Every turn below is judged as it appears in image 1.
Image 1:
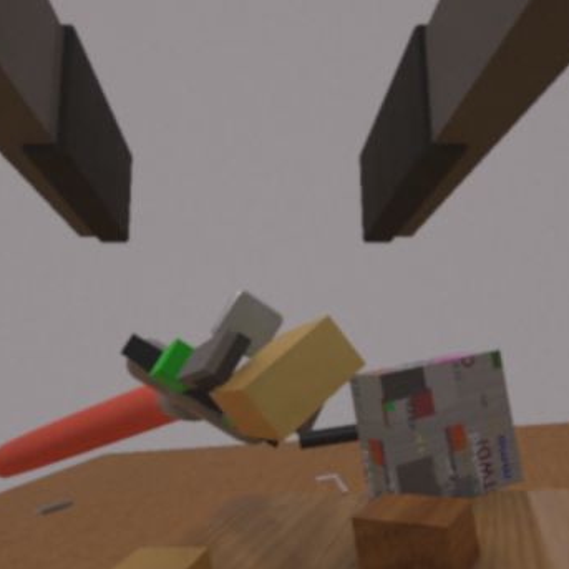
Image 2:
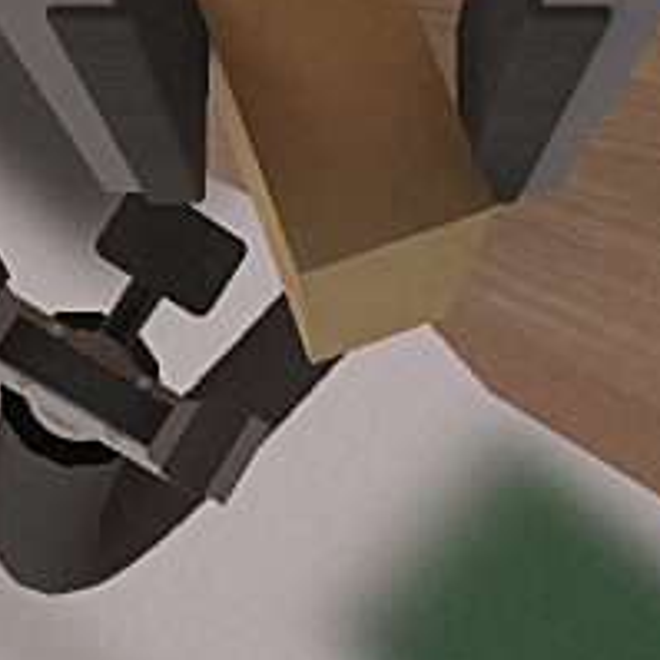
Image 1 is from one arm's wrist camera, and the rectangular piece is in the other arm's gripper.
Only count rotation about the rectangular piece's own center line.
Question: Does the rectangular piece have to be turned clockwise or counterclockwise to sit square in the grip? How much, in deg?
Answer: Counterclockwise, 20 degrees
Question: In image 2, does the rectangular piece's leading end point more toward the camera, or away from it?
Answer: Away
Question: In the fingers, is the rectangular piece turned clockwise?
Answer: Yes
